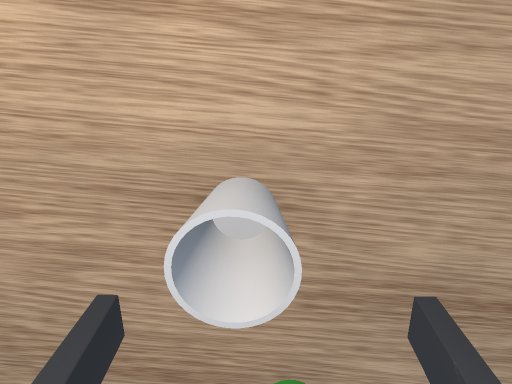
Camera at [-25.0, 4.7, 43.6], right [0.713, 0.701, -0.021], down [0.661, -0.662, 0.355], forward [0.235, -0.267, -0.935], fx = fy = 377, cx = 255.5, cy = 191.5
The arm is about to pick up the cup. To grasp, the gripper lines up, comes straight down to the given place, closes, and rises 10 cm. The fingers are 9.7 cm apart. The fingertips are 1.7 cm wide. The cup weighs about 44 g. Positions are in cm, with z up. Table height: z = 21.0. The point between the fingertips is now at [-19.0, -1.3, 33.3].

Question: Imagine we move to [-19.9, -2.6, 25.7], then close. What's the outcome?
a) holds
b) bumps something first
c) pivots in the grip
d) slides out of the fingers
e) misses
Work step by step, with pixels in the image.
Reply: Open fingertips: [144, 226] and [327, 226]
Their height above the table: 4.7 cm
Way in: clear.
The fingers overlap it by 2.7 cm from their tips.
Width at the pads: 6.3 cm
Once gripped, the pads press on it about 10° from head-on.
Weight: about 44 g
Center of mass: [238, 234], 1.1 cm horizontally from the middle of where it's gripped
The pads can hold that.
Answer: a
